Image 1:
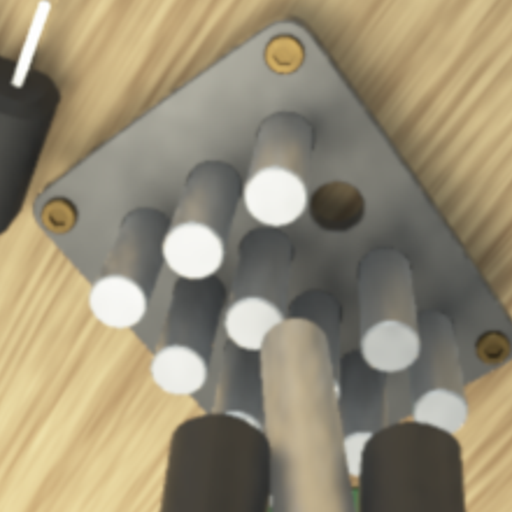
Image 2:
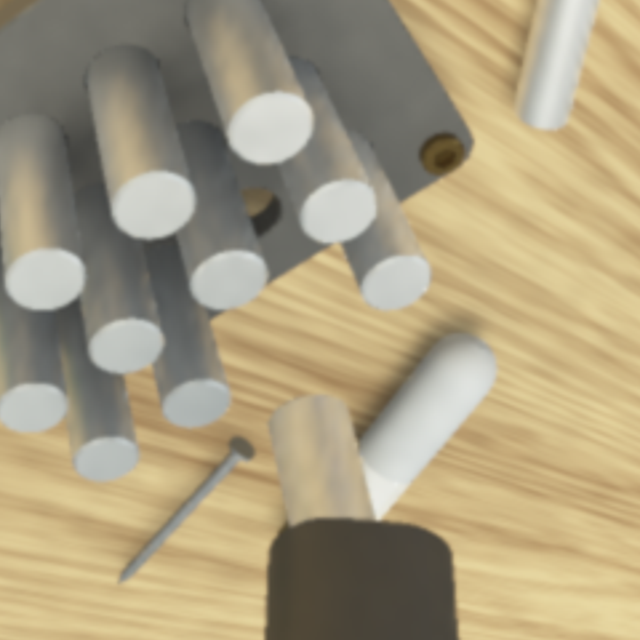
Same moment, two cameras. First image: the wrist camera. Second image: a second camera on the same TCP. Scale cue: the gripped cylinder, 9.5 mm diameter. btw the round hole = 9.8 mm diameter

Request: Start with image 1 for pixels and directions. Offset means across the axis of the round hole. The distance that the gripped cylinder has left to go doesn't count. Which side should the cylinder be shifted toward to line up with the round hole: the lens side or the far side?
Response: the lens side
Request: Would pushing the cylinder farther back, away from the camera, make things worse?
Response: Yes
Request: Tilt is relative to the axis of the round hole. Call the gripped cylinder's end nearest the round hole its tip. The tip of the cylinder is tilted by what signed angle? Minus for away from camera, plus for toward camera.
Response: +3°
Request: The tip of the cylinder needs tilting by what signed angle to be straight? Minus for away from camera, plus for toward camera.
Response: -3°
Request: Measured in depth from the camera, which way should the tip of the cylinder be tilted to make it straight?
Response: Away from the camera
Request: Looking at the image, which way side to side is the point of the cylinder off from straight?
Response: Left
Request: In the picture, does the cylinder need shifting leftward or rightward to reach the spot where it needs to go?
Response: It needs shifting rightward.
